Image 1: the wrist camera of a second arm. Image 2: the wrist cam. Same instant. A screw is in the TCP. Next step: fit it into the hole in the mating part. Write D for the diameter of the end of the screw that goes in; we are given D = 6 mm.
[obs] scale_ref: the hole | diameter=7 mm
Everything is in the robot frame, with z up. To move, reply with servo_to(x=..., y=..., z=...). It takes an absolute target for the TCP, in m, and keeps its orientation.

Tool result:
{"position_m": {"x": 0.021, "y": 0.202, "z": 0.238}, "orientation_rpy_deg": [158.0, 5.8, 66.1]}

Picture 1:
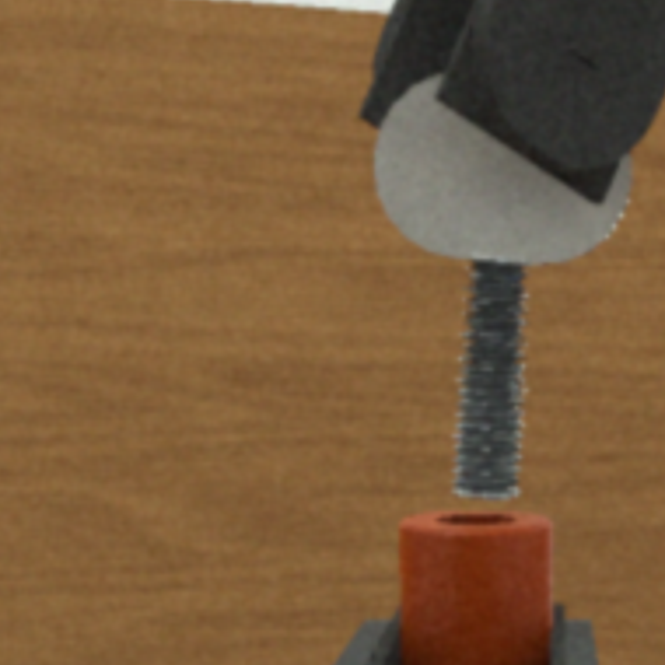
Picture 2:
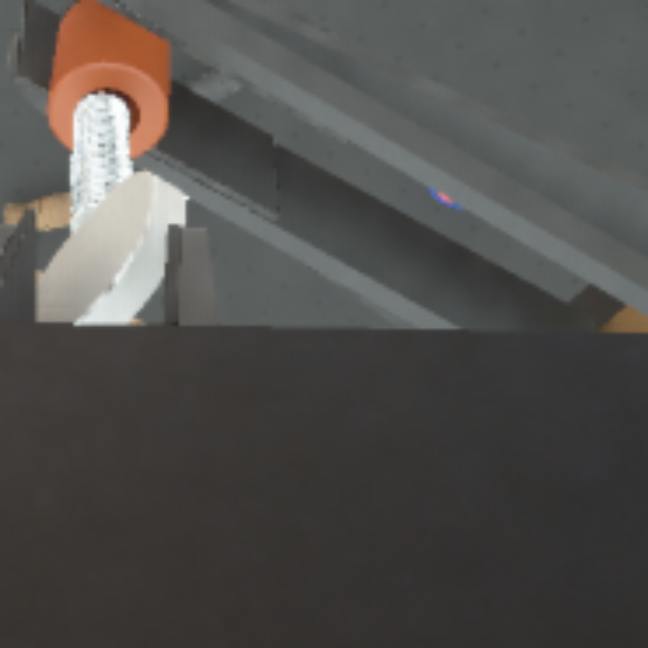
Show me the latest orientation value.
[158.0, 5.8, 66.1]
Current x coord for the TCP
0.021
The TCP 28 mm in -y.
servo_to(x=0.021, y=0.174, z=0.238)
